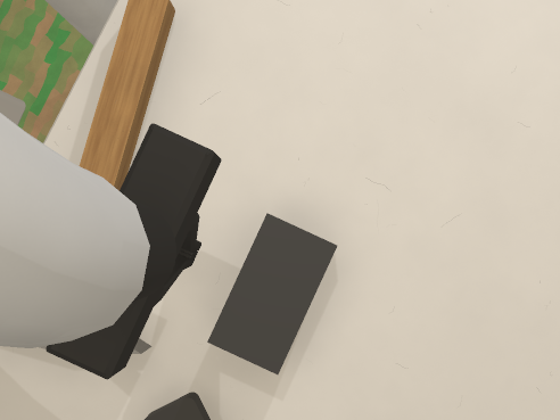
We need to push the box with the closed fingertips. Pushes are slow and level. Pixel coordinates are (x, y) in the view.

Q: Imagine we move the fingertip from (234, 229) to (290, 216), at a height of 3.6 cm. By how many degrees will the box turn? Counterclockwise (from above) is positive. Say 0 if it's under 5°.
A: -24
